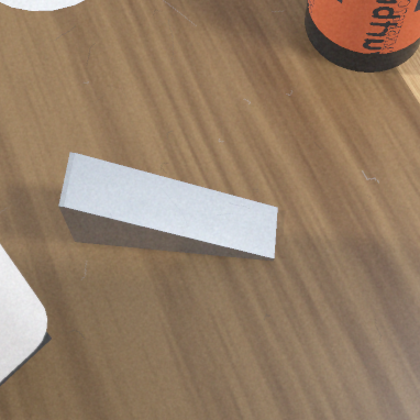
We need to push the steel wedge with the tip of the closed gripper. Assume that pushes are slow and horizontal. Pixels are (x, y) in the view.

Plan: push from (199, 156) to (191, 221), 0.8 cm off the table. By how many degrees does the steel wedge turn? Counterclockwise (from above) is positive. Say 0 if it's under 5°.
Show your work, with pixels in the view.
In the view, it goes mostly down.
The center of mass is at (146, 211). Projected to the push's height, it's at (147, 215).
The push's line passes right of the center of mass.
Pushing down, right of the center of mass, turns it clockwise.
Answer: -34
